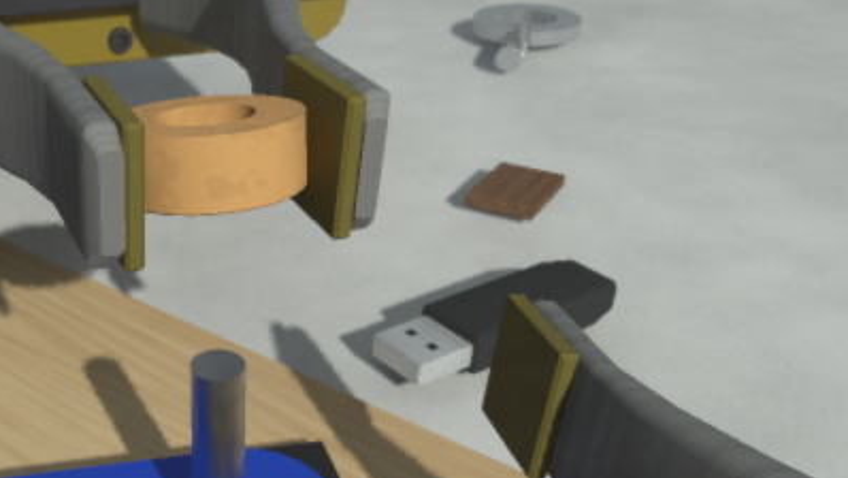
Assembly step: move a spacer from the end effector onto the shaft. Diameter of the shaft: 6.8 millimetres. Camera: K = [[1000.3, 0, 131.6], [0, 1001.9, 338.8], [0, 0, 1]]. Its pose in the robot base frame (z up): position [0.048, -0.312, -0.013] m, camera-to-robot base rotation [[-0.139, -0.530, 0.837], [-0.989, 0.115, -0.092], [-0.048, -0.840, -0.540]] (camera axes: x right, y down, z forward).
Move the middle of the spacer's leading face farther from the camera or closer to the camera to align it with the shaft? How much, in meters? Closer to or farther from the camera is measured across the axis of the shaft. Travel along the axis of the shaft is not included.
closer, 0.0054 m
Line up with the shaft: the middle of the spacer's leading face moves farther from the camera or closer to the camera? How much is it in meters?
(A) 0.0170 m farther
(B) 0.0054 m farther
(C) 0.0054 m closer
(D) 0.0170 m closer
C
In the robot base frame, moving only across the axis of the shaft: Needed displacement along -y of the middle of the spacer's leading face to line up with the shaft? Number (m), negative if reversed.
-0.0003
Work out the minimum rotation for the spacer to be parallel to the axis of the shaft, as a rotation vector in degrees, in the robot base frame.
[1, -9, 0]
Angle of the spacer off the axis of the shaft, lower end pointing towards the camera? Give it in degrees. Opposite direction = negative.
8.7
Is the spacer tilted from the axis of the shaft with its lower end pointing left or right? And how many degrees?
right, 3.0°
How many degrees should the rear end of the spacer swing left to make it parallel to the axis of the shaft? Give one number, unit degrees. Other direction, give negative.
-3.0
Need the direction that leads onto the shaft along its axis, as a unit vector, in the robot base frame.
[0.00, 0.00, -1.00]
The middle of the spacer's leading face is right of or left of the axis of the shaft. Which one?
left
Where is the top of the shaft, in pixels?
[217, 364]
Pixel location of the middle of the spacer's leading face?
[209, 187]
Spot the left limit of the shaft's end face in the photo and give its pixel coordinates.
[190, 364]
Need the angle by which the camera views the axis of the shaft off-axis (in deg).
55.7°
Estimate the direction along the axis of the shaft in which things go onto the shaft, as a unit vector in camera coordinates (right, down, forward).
[0.05, 0.84, 0.54]
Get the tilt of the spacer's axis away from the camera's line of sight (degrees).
74.5°
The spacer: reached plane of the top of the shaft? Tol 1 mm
no
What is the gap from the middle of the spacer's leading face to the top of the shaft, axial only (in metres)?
0.0208 m
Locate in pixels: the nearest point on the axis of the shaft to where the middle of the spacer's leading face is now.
[217, 208]
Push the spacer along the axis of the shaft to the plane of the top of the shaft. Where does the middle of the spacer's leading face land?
[210, 340]
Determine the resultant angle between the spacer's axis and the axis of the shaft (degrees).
9.2°
